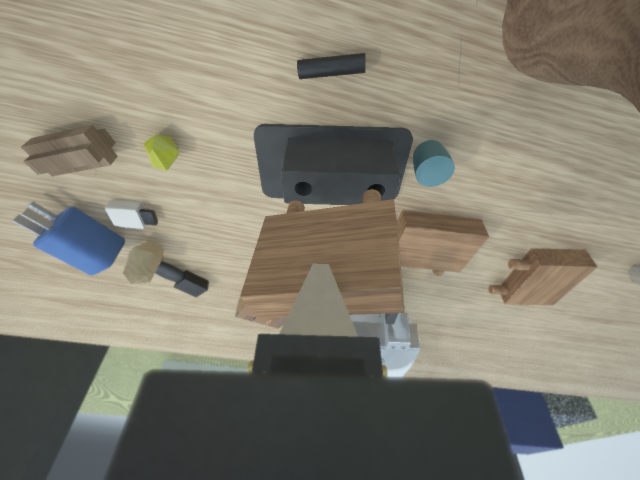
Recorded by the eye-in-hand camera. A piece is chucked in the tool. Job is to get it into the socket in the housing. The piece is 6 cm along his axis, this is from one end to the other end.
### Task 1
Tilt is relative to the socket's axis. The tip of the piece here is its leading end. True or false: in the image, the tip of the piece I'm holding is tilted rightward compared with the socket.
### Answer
True

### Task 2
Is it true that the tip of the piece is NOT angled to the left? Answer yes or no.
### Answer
yes

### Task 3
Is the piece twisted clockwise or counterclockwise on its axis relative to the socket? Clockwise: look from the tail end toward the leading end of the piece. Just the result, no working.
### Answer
counterclockwise

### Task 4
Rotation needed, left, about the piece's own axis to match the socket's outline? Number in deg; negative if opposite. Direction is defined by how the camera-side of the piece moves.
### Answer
-17

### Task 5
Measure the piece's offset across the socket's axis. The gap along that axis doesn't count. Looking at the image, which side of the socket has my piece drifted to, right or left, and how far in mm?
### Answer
Left, 3.6 mm

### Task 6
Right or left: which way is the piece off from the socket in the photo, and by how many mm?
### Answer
Left, 3.6 mm

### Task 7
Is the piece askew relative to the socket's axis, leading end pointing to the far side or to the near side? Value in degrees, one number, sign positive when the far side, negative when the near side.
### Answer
0

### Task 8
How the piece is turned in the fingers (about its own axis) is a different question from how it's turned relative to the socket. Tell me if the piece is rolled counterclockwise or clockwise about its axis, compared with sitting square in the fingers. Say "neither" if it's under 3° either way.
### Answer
counterclockwise

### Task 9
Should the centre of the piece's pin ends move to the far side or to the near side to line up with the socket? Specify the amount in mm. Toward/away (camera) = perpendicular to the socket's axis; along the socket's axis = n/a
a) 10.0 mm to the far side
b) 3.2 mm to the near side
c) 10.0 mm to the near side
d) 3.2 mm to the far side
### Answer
d
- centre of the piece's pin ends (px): (333, 201)
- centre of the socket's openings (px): (339, 190)
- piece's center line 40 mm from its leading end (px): (325, 263)
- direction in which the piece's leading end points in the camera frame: [0.11, -0.75, 0.65]
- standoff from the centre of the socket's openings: 12.4 mm
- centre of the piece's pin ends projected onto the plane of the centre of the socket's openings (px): (333, 185)
